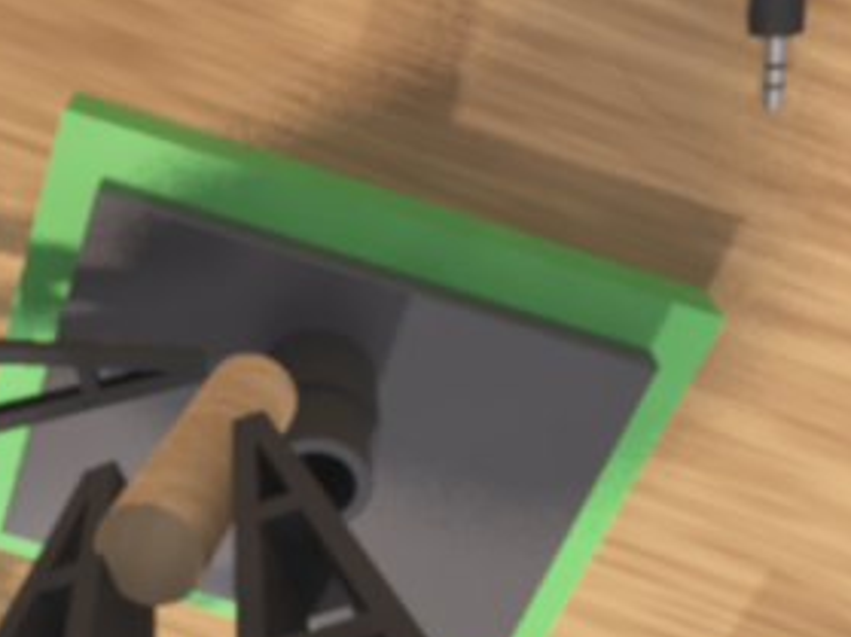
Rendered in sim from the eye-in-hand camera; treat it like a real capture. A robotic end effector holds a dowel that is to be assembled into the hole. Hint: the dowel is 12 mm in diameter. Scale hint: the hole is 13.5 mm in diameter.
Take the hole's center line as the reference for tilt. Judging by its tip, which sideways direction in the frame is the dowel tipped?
Right

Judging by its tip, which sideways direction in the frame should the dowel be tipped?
Left

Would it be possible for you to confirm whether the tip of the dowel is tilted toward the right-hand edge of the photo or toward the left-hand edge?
It is tilted toward the right-hand edge.

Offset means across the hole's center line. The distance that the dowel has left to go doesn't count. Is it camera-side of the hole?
Yes.

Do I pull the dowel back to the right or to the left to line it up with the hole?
right

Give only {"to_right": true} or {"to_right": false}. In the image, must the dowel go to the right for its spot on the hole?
{"to_right": true}

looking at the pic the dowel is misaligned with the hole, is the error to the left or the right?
to the left

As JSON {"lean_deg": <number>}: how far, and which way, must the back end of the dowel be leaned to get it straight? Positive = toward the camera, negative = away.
{"lean_deg": -6.6}

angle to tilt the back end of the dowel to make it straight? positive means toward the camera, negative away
-6.6°
